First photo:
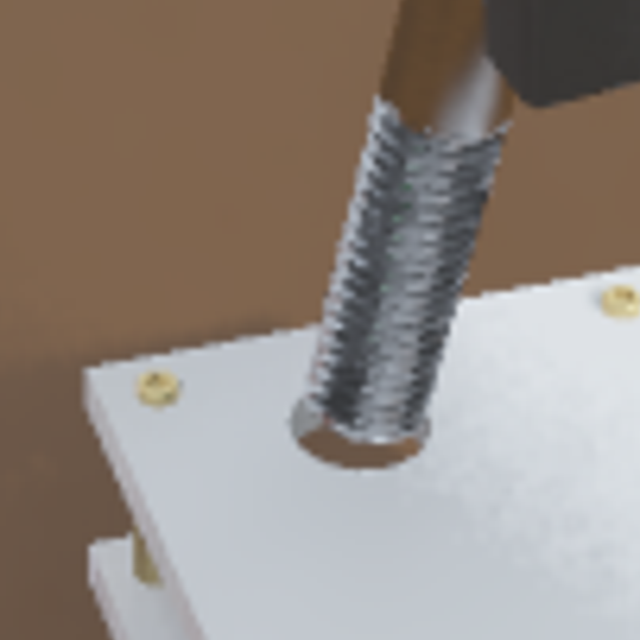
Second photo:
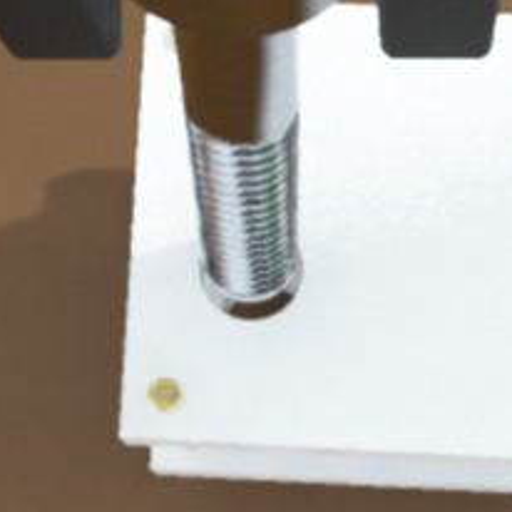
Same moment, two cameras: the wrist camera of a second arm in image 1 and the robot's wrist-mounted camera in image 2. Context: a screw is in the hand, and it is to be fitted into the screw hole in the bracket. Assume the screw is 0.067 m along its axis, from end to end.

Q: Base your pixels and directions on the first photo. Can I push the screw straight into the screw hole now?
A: Not yet. Swing the screw's tail end 9° left, pivoting on its tip. Then slide it straight in.
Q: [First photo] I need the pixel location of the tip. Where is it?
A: (364, 403)
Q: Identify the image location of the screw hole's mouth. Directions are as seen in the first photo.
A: (360, 424)
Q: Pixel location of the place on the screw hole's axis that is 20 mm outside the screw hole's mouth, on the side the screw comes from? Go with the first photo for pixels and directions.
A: (369, 253)
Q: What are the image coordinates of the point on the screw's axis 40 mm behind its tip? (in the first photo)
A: (458, 50)
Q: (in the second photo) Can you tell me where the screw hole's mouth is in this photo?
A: (251, 269)
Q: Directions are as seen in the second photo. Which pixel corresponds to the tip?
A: (249, 261)
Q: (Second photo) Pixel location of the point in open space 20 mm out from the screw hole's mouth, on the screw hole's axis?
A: (234, 210)
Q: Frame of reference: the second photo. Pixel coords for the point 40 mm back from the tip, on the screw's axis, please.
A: (239, 60)
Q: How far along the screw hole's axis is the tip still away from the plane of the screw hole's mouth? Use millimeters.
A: 2.5 mm
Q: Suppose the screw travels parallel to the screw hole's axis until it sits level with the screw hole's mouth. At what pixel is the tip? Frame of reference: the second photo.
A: (251, 267)
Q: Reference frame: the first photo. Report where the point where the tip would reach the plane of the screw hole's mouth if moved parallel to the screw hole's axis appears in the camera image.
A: (363, 424)
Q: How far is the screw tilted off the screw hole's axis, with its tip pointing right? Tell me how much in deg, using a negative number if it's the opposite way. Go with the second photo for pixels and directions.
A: -6
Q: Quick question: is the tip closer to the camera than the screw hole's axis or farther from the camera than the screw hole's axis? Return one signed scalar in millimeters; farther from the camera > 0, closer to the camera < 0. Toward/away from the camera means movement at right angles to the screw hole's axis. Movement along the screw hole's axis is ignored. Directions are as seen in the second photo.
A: 0.2
